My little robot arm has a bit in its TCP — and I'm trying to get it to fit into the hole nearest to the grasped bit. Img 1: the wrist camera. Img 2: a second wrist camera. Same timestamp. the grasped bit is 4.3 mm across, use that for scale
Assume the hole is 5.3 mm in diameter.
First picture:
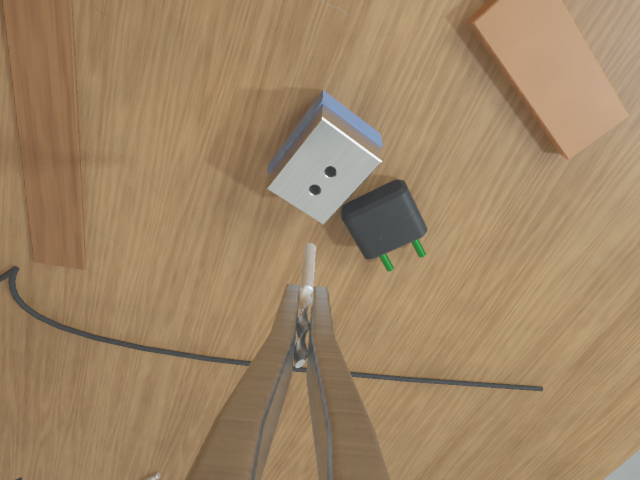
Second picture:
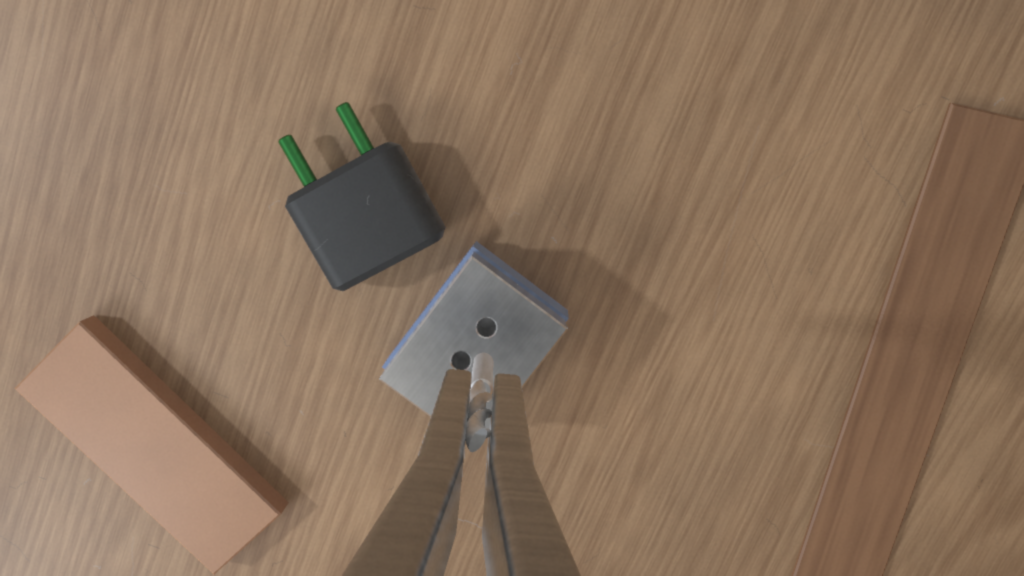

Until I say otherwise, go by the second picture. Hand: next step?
It's lined up and straight, so push it straight in.
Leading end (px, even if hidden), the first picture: (310, 246)
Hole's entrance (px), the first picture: (314, 190)
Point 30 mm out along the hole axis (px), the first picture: (311, 228)
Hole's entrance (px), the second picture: (486, 327)
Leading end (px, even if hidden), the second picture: (483, 361)
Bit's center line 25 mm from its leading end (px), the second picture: (481, 391)
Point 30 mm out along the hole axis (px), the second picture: (484, 350)
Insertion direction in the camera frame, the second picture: [-0.02, -0.13, 0.99]
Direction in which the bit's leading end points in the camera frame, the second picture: [-0.02, -0.13, 0.99]
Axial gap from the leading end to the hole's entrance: 42 mm
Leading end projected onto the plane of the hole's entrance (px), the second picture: (486, 327)
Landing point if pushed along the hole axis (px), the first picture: (314, 190)
